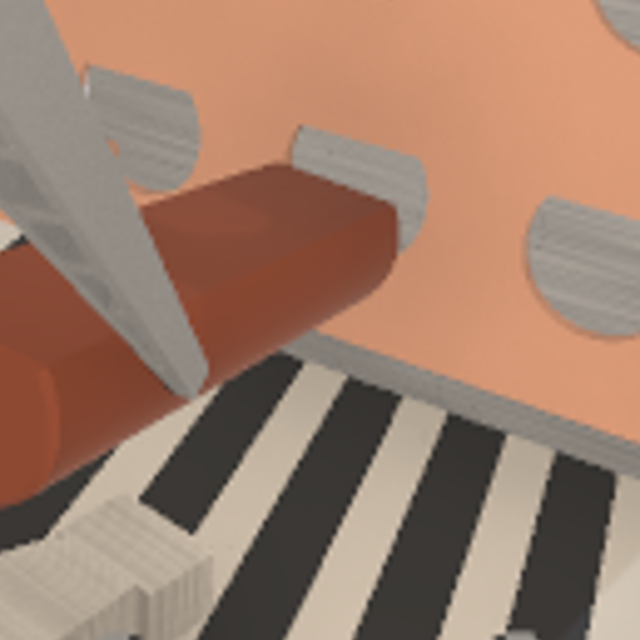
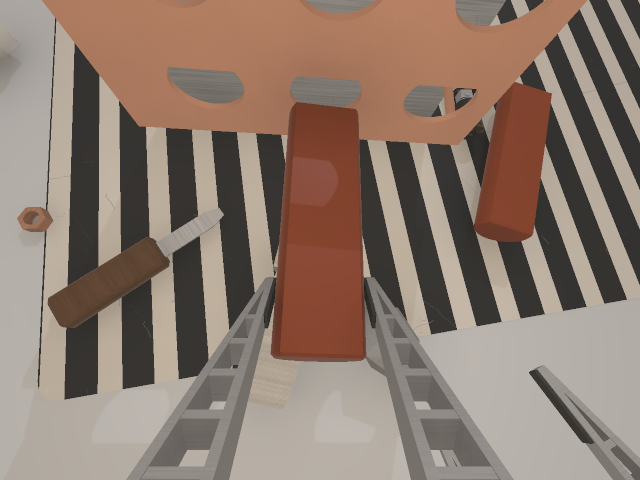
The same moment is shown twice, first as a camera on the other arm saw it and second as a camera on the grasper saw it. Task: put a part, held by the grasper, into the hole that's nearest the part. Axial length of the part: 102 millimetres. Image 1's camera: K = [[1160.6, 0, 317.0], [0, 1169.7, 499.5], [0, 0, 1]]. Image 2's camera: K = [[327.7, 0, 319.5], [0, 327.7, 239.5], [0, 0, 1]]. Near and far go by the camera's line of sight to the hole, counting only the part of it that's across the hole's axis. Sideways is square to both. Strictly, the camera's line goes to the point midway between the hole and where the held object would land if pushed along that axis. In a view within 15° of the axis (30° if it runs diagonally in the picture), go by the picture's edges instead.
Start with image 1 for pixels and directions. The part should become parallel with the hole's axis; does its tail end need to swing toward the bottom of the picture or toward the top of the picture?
Down
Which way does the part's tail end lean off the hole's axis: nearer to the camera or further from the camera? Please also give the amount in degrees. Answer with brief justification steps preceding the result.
If it were straight, the part would be seen about 35° from end-on
It's seen about 30° from end-on
Its tail end leans 35 - 30 = 5° nearer to the camera, so its tip points further from the camera
So: 5° nearer
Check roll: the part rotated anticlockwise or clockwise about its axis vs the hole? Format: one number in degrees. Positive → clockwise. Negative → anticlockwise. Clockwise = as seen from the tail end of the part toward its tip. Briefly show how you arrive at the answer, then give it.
Across its tip, its midline runs from (317, 279) to (340, 169)
Matched to the hole, that would run from (319, 280) to (337, 168)
So it's rolled about 3° clockwise
So: 3
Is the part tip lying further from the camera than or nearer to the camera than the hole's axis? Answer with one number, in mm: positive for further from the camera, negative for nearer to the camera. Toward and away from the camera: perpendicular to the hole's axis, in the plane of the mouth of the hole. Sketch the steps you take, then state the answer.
Image 1: tip at (328, 225), hole at (354, 186)
Image 2: tip at (323, 118), hole at (325, 93)
Let g be the gap along the axis, d the offset away from image 1's camera, and s the offset downward in image 1
s ≈ 3.1 mm
In image 1 it looks 8.3 mm out along the axis: 0.54 g + 0.84 d - 0.01 s = 8.3
In image 2 it looks 10.4 mm out along the axis: 0.77 g + 0.43 d + 0.47 s = 10.4
Solving: g = 9.5 mm, d = 3.8 mm
So: 3.8
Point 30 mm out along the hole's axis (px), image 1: (279, 241)
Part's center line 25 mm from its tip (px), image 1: (263, 255)
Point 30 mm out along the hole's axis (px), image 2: (324, 154)
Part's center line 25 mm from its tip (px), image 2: (322, 164)
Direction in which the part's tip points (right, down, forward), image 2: [0.02, -0.92, 0.40]
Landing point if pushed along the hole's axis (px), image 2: (324, 101)
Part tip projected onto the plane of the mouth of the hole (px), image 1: (350, 209)
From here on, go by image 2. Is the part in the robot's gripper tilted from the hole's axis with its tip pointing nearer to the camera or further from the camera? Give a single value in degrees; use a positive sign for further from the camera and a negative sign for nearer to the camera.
8
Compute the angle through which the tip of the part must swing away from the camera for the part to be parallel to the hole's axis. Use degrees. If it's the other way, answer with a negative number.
-8
